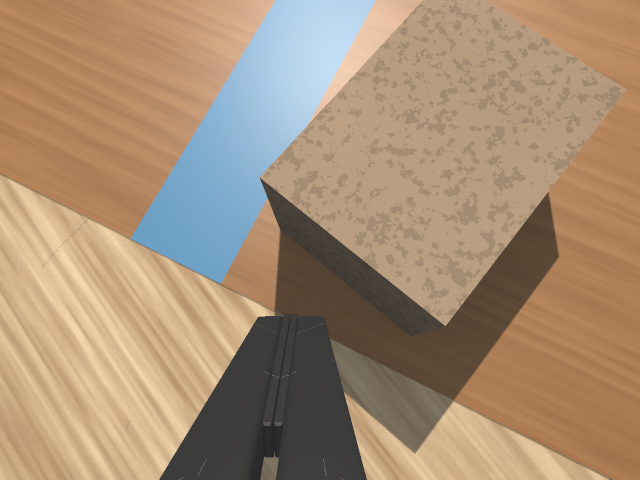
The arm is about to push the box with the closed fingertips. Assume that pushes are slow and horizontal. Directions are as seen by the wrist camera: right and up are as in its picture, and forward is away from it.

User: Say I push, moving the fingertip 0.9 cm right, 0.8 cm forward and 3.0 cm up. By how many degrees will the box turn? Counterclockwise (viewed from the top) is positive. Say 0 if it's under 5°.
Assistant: -8
